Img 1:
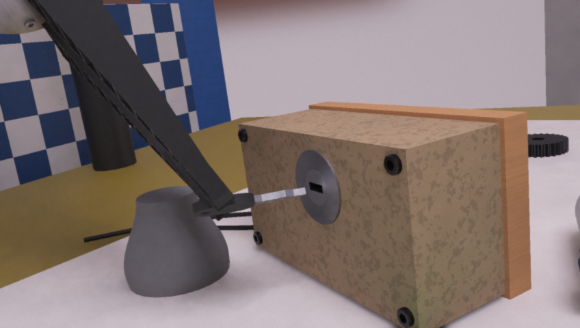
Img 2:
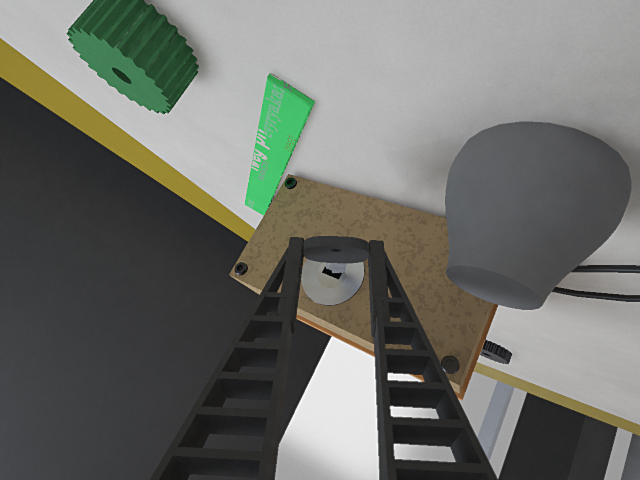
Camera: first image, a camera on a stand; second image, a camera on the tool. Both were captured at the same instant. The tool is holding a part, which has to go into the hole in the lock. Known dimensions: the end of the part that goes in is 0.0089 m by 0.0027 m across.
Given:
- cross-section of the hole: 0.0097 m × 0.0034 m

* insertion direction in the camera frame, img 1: [0.85, -0.22, 0.48]

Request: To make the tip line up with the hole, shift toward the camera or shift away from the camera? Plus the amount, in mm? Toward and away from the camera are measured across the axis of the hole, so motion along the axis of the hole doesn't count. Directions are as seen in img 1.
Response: toward, 2.8 mm

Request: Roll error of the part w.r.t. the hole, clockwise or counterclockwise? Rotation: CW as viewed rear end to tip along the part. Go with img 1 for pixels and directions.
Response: counterclockwise
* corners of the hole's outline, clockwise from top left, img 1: (308, 181), (322, 185), (323, 193), (309, 189)
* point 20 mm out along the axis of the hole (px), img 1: (273, 200)

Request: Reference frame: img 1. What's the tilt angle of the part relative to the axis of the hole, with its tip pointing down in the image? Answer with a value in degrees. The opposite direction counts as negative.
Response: +6
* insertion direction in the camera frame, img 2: [0.31, 0.41, 0.86]
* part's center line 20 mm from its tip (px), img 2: (335, 259)
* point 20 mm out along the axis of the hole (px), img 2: (317, 256)
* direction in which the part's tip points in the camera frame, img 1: [0.97, -0.16, 0.17]
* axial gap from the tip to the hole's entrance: 3.7 mm
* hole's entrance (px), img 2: (331, 272)
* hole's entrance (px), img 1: (315, 187)

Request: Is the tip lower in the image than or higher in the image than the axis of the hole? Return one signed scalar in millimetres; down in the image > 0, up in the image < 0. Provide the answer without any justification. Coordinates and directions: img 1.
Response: +0.2
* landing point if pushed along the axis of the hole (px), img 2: (337, 272)

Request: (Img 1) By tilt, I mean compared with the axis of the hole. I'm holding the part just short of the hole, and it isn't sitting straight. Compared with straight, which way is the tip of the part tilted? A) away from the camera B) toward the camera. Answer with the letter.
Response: B

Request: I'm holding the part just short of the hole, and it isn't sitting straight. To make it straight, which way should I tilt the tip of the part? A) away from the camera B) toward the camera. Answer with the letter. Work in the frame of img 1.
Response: A
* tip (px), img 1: (305, 191)
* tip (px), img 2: (335, 270)
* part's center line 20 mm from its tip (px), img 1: (256, 199)
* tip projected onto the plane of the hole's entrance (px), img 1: (312, 189)

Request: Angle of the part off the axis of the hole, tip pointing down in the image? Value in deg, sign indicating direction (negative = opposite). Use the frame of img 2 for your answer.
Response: -9
